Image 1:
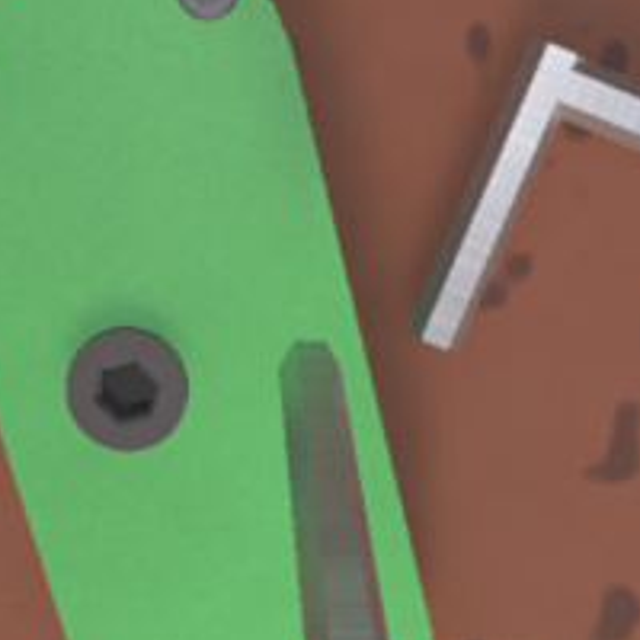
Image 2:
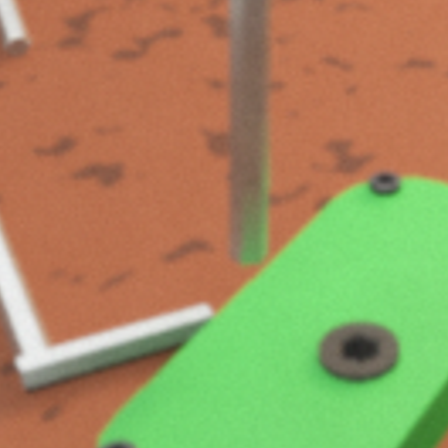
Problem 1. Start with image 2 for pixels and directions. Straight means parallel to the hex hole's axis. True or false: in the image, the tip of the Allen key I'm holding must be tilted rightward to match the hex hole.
True
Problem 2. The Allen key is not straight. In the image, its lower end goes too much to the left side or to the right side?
left
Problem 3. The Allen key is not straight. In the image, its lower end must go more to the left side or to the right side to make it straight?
right
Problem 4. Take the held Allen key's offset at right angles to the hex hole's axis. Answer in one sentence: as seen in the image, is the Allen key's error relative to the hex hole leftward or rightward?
Its error is leftward.
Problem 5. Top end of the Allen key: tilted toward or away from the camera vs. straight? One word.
away
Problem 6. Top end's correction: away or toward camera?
toward
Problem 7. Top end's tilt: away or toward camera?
away
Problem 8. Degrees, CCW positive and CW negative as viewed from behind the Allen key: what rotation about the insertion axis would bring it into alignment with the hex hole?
15.2°
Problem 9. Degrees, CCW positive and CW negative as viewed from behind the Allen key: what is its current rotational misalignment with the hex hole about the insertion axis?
-15.2°
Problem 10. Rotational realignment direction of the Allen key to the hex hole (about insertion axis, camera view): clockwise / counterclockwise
counterclockwise
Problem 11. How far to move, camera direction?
9.6 mm toward the camera.
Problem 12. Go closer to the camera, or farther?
Closer.
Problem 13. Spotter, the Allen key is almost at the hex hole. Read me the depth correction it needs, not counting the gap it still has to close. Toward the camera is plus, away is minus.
+9.6 mm
